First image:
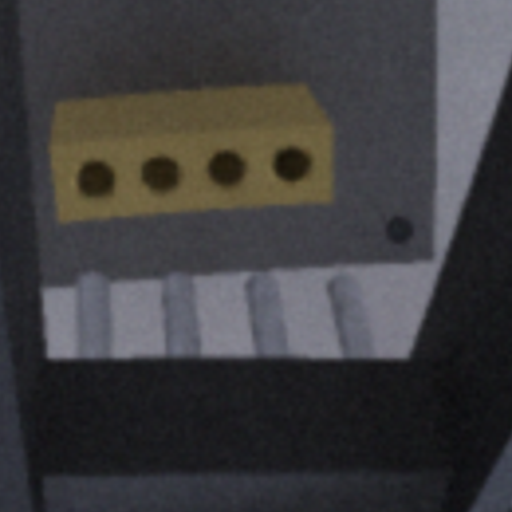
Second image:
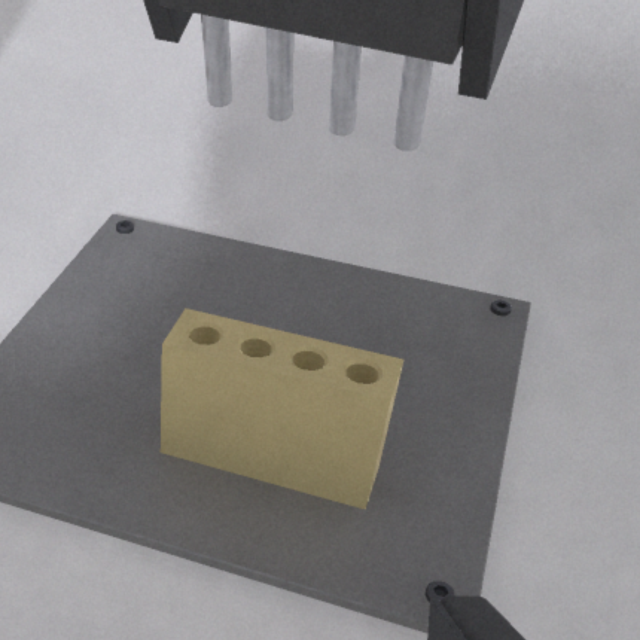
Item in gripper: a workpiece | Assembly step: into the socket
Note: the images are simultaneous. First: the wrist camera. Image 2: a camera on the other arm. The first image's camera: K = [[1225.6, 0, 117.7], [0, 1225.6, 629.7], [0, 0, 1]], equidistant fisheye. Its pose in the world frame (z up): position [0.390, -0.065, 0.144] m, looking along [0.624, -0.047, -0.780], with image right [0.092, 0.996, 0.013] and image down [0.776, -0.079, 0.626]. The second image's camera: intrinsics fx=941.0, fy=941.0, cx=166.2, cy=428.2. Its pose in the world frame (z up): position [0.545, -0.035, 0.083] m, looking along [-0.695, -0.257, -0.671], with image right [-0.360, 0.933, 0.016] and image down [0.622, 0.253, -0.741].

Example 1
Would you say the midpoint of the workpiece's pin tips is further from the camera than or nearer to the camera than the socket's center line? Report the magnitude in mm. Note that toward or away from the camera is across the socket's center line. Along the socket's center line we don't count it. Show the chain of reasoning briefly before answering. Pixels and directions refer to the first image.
The first image: leading end at [219, 284], socket at [193, 172]
The second image: leading end at [310, 119], socket at [282, 351]
Let g be the gap along the axis, d the offset away from the first image's camera, and s the offset to the right in the first image
s ≈ 0.0 mm
In the first image it looks 11.1 mm out along the axis: 0.31 g + 0.95 d = 11.1
In the second image it looks 28.3 mm out along the axis: 0.8 g - 0.6 d - 0.03 s = 28.3
Solving: g = 35.5 mm, d = 0.1 mm
=> Further, 0.1 mm
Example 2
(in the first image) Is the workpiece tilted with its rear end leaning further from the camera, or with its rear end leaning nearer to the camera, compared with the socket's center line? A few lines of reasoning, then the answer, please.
Leading end at [219, 284]
20 mm back along its center line: [238, 436]
If it were straight, that would be at [240, 378]
The difference has a component of 61.5 px further from the camera
At about 10.53 px/mm, that's 61.5 / 10.53 = 5.8 mm
Its rear end leans asin(5.8 / 20) = 17° that way, so its leading end points nearer to the camera
=> Further
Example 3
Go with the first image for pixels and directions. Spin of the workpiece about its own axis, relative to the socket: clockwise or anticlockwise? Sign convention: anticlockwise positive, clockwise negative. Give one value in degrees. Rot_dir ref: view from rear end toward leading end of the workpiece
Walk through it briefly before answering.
Across its leading end, its midline runs from [78, 285] to [356, 286]
Matched to the socket, that would run from [79, 295] to [358, 276]
So it's rolled about 5° clockwise
=> -5
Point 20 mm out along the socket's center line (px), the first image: [206, 227]
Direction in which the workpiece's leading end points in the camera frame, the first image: [-0.03, -0.83, 0.56]
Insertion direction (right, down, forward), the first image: [-0.01, -0.63, 0.78]
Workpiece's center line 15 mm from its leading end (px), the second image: [314, 8]
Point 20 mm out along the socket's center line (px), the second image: [297, 231]
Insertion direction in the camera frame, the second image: [-0.02, 0.74, 0.67]
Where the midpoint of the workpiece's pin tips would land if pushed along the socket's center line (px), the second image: [281, 352]
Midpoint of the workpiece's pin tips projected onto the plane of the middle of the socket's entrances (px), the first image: [194, 173]
